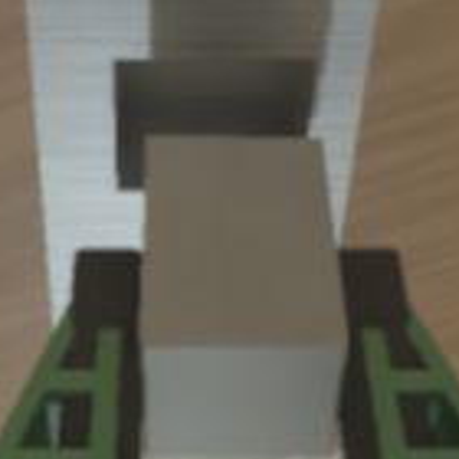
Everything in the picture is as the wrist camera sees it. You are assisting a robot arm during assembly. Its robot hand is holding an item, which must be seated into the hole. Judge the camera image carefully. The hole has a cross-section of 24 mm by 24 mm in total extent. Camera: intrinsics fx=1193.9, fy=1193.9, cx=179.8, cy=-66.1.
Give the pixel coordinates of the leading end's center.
(232, 193)
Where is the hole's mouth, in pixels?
(211, 128)
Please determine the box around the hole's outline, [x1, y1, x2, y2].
[112, 58, 317, 192]
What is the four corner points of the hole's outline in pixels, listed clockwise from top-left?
(112, 58), (317, 59), (301, 192), (116, 191)
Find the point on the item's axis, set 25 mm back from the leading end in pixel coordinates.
(239, 381)
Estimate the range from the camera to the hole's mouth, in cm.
14.9 cm
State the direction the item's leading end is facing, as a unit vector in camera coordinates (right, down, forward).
[0.00, -0.59, 0.81]
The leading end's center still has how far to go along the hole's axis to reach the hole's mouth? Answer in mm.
8.6 mm
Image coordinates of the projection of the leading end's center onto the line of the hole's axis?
(213, 184)
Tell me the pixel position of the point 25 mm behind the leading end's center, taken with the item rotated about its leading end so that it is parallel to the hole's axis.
(242, 387)
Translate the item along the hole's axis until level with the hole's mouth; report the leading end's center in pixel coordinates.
(229, 138)
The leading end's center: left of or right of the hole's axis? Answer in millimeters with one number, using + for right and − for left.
2.1
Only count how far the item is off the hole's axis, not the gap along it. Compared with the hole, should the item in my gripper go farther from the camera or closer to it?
It should go closer to the camera.
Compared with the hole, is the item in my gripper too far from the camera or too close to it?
It's too far from the camera.
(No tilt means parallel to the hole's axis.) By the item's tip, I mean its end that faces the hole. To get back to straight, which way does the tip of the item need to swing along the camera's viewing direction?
Toward the camera
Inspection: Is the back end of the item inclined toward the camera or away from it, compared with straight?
The back end is inclined 3° toward the camera.
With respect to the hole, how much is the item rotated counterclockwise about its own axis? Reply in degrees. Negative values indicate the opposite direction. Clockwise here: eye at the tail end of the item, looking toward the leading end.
1
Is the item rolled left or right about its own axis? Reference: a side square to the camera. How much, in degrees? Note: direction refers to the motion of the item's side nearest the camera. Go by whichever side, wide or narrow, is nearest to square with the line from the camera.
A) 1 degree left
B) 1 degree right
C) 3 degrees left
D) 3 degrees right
D
